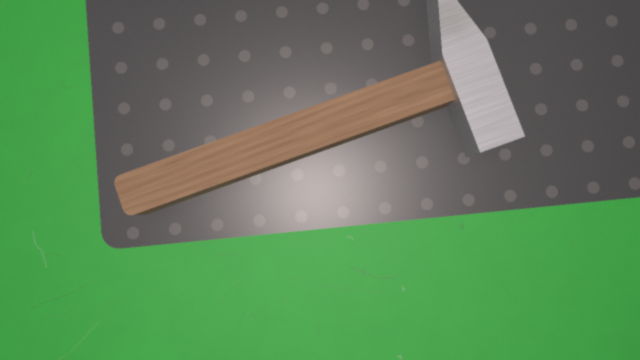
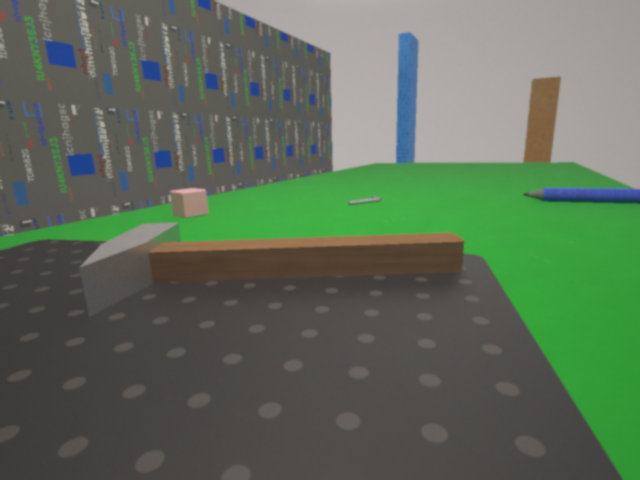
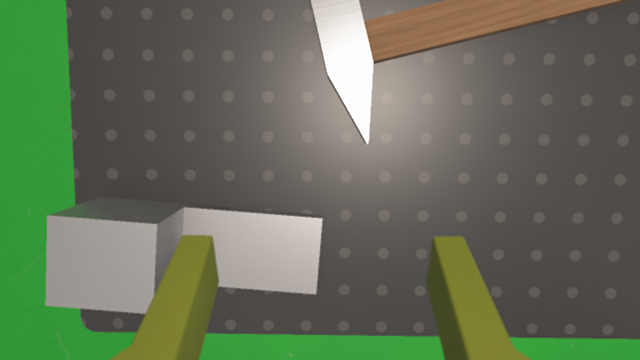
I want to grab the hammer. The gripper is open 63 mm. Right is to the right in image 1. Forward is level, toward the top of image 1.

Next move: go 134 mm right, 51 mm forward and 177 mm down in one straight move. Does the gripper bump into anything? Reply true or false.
true
